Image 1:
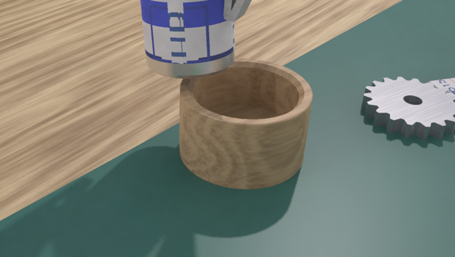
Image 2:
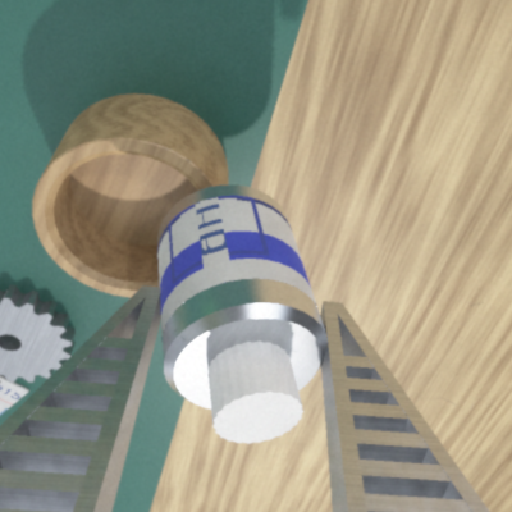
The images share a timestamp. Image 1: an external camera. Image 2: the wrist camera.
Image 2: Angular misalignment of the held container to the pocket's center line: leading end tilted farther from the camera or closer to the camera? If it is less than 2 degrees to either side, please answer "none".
Closer
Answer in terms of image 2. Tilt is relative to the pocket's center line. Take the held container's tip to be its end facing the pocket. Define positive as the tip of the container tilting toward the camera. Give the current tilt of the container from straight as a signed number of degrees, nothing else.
3
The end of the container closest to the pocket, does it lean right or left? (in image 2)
It leans left.
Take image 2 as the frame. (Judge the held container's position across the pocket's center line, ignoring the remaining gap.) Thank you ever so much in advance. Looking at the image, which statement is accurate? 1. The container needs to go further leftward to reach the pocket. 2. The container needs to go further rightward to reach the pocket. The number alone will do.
1
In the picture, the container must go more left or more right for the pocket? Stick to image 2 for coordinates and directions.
More left
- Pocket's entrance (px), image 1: (246, 88)
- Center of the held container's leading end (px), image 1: (191, 64)
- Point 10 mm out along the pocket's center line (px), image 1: (248, 65)
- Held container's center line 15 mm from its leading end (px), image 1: (188, 27)
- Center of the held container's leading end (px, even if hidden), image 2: (224, 235)
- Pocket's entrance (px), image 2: (132, 227)
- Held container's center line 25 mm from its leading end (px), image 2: (236, 302)
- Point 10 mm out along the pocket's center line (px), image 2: (126, 249)
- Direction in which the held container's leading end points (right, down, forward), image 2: [-0.18, -0.67, 0.72]
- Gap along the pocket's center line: 3.4 mm
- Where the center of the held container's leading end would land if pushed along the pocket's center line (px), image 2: (224, 228)
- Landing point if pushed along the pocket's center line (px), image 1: (191, 71)
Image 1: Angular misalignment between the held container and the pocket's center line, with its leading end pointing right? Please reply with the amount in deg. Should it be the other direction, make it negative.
5
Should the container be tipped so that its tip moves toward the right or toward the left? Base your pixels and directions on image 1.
Its tip should move toward the left.
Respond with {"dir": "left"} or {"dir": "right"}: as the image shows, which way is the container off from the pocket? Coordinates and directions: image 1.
{"dir": "left"}
